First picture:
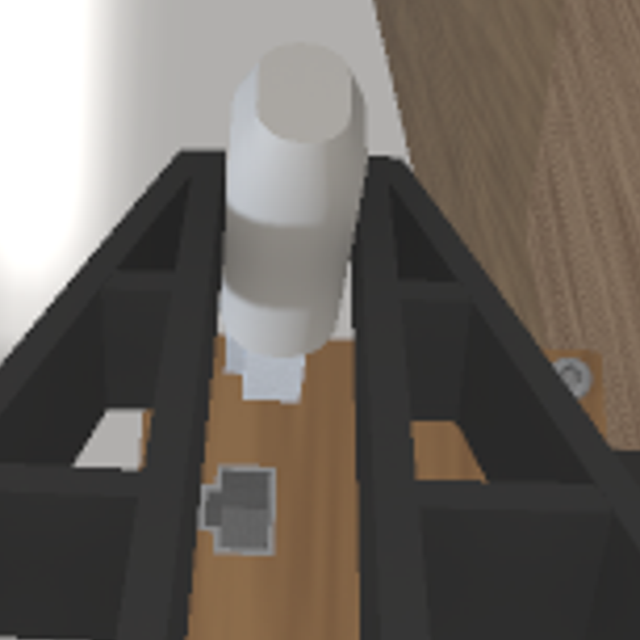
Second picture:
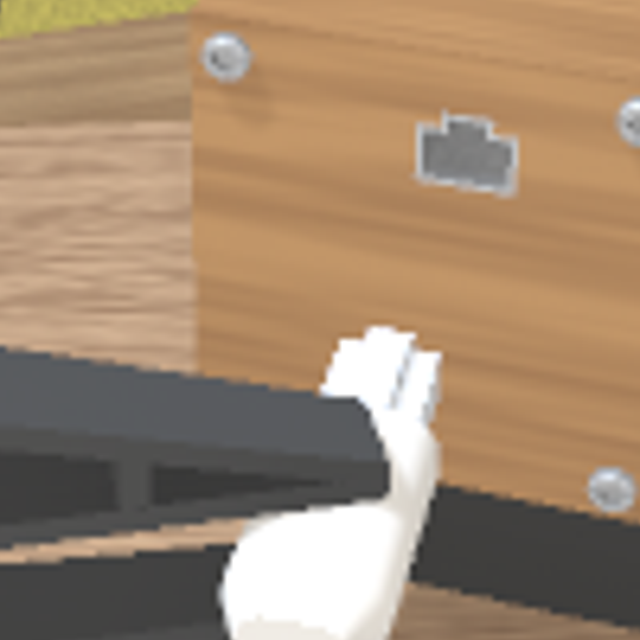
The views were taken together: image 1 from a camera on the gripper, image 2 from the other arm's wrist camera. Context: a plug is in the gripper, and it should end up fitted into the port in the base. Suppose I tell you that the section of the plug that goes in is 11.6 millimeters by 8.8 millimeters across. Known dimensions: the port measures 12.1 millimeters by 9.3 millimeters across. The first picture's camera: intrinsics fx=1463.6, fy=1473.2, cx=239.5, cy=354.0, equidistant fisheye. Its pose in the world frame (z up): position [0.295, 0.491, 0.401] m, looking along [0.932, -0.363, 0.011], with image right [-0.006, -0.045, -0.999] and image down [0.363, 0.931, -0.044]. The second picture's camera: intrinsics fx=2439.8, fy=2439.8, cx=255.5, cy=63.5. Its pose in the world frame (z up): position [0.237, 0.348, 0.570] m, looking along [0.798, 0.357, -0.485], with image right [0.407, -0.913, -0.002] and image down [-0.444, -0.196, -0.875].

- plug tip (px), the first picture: (271, 358)
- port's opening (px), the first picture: (245, 509)
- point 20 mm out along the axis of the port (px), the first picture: (247, 455)
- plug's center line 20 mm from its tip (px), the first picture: (283, 263)
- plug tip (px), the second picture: (391, 367)
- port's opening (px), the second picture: (465, 159)
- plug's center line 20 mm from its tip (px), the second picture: (352, 474)
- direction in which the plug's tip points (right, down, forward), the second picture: [0.26, -0.49, 0.83]
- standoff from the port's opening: 44.5 mm
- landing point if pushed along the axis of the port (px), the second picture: (479, 178)
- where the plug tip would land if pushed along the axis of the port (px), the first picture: (262, 497)
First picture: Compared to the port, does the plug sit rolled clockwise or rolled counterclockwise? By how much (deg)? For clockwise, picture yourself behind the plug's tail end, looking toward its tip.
0°
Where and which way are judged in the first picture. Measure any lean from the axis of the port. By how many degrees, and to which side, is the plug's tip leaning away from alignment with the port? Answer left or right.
2 degrees, left
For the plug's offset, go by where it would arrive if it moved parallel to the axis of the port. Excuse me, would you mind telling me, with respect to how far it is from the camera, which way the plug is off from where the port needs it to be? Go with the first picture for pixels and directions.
Too far from the camera
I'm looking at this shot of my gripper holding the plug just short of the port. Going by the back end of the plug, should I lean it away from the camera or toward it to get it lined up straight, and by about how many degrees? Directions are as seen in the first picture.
Toward the camera, 3°
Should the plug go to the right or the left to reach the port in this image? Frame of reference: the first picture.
The left
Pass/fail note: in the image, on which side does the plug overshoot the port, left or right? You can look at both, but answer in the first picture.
Right
